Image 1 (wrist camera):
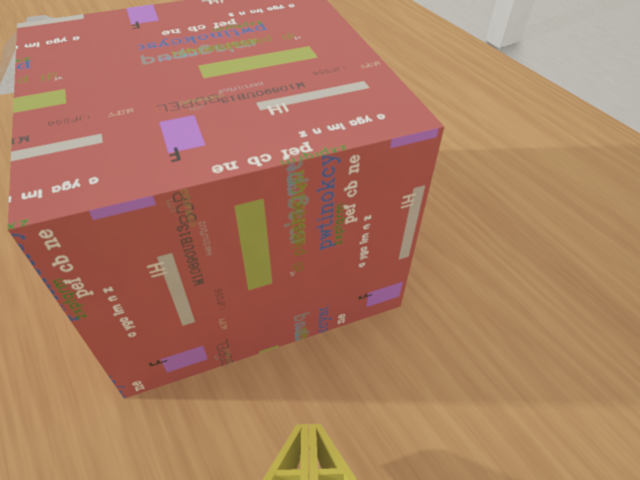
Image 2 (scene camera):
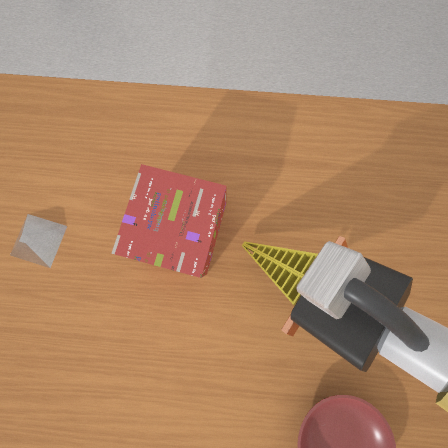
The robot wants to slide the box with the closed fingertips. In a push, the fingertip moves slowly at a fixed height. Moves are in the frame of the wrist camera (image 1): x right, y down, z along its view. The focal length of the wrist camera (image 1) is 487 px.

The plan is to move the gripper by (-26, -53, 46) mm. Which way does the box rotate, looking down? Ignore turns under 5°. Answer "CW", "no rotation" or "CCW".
no rotation
